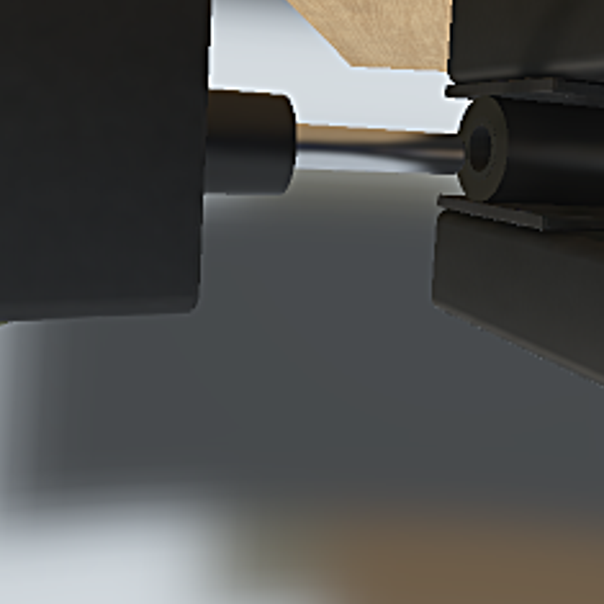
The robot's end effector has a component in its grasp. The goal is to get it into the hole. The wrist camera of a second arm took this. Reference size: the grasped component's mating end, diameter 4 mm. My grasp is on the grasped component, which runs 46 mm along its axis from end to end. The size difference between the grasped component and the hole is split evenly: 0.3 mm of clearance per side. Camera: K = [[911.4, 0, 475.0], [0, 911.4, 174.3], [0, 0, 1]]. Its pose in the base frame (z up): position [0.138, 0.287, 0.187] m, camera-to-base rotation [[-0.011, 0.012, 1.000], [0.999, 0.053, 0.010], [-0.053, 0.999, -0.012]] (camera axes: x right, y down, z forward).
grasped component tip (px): (459, 154)
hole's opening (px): (480, 148)
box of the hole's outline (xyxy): [468, 125, 492, 172]
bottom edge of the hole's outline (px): (478, 172)
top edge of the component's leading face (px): (460, 140)
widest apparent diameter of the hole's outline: 47 px
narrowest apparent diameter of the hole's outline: 23 px
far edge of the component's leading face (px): (452, 154)
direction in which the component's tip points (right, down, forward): [0.86, 0.03, 0.51]
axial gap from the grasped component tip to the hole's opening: 2.9 mm
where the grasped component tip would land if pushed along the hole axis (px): (485, 156)
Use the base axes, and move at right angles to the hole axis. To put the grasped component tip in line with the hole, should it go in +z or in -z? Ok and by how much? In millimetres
-z, 0.8 mm
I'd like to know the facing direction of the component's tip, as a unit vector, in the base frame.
[0.51, 0.86, -0.02]
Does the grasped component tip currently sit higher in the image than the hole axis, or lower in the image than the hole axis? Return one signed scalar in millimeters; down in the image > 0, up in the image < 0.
+0.7
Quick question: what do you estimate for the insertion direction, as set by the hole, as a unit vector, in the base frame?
[0.48, 0.88, 0.00]
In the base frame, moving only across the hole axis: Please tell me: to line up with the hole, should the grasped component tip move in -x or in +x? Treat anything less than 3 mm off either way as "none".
none
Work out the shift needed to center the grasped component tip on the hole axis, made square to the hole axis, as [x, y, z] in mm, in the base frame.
[1.0, -0.5, -0.8]
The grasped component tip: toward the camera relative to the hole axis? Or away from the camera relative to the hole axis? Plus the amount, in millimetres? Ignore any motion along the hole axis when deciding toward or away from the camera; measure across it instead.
toward, 1.1 mm
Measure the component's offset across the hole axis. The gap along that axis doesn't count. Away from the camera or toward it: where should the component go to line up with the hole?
Away from it
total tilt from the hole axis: 2°
